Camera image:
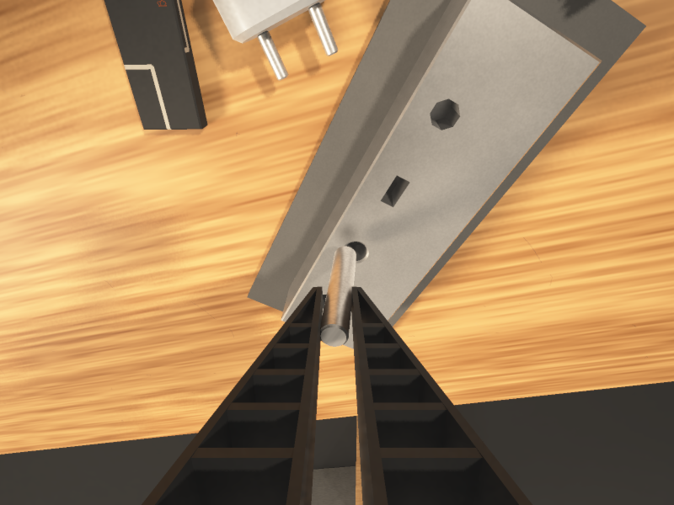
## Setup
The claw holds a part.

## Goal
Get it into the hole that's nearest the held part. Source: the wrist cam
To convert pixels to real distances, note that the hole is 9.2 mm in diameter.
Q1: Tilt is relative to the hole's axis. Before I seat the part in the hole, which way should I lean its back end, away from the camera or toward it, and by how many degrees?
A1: Away from the camera, by 3.6 degrees.
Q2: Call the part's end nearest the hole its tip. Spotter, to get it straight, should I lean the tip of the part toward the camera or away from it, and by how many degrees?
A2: Toward the camera, 3.6°
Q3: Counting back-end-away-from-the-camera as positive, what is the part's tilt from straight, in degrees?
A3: -3.6 degrees
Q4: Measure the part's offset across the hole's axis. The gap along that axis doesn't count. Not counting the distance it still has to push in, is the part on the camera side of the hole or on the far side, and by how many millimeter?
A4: On the camera side, 3.7 mm.
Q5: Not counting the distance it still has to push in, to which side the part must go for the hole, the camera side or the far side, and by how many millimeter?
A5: To the far side, 3.7 mm.
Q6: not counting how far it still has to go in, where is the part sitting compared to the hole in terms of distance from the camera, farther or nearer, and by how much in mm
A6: nearer, 3.7 mm
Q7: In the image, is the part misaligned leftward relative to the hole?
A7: Yes
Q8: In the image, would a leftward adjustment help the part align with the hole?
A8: No
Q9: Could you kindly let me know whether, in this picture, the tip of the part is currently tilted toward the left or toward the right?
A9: The tip is tilted toward the right.
